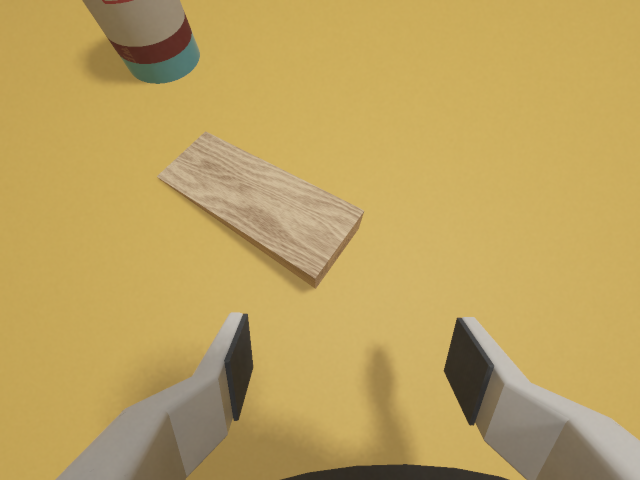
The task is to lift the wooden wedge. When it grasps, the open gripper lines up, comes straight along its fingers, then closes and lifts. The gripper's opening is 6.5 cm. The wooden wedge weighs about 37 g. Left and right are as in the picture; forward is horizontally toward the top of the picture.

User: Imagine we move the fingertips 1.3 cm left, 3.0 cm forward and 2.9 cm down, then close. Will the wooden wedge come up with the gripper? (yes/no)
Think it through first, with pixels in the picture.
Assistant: Open fingertips: (243, 275) and (384, 277)
Their height above the table: 2.0 cm
Way in: clear.
The fingers overlap it by 0.2 cm from their tips.
They meet a corner or a slope.
That's too steep for friction to hold.
Answer: no

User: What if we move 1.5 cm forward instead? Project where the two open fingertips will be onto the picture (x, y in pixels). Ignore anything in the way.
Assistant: (255, 294) and (442, 297)

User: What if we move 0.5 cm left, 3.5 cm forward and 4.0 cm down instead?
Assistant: (265, 270) and (394, 273)
